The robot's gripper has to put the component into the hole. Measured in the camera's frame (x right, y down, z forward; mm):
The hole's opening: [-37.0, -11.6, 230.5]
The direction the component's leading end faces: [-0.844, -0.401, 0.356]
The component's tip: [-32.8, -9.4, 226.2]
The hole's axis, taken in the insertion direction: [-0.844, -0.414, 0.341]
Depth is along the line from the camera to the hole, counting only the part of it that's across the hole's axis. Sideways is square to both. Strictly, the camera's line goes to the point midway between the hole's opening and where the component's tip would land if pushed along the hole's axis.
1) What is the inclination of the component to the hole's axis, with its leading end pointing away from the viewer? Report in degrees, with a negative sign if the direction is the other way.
1
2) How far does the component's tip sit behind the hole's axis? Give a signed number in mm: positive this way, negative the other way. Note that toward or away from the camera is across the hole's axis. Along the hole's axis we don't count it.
-2.5
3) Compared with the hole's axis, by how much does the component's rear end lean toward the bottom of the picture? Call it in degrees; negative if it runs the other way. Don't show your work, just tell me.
-1
